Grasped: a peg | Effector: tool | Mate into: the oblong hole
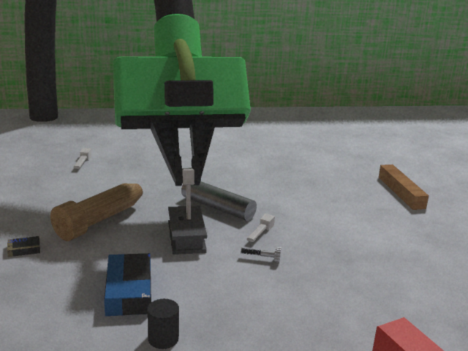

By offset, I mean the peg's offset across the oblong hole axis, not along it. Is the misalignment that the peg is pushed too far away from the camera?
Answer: No
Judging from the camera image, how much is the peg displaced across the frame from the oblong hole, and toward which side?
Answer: 7.6 mm toward the right
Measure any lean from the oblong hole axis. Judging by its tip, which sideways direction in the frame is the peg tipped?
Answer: Right
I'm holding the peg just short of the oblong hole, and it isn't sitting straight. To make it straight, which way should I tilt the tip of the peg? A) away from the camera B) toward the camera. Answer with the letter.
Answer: A
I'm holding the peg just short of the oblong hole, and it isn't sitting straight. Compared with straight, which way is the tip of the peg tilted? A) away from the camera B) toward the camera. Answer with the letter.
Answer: B
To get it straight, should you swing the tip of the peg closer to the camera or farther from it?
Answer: farther
